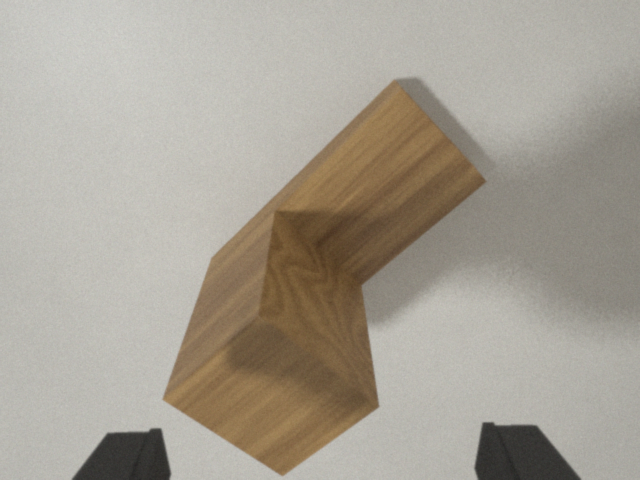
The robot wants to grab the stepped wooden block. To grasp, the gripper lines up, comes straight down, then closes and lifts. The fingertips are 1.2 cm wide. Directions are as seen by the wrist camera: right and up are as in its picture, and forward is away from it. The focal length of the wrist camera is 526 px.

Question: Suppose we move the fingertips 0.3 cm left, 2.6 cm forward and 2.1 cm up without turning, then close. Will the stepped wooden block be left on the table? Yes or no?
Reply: Yes

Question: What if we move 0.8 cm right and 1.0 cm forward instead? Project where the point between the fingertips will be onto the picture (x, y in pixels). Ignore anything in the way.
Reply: [360, 428]
